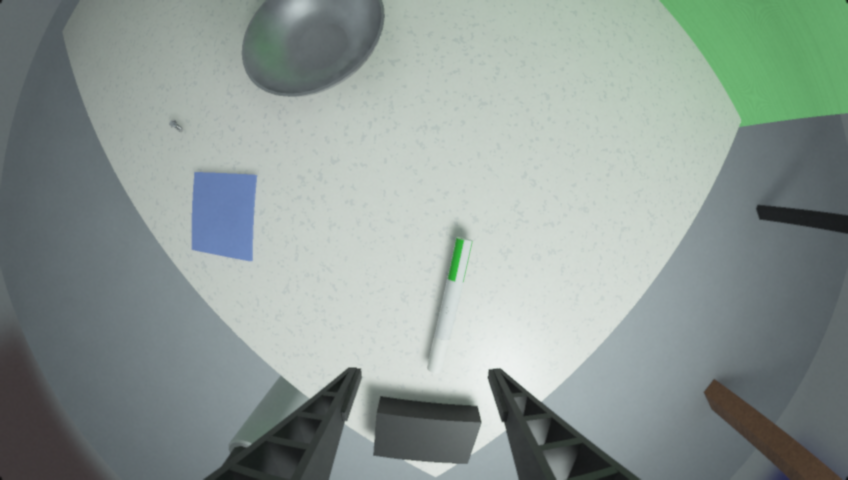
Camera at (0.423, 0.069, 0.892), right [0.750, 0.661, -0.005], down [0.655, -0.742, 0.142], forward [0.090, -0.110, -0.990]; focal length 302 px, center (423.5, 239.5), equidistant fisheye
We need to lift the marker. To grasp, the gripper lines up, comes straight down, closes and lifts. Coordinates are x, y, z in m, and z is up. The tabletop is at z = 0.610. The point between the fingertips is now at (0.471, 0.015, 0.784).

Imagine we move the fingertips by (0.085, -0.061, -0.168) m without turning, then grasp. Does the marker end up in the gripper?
Yes

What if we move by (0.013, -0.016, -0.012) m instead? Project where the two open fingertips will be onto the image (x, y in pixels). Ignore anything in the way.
(368, 394) and (477, 395)

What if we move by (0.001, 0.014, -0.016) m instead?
(388, 337) and (503, 336)

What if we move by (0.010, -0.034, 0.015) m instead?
(330, 444) and (451, 451)
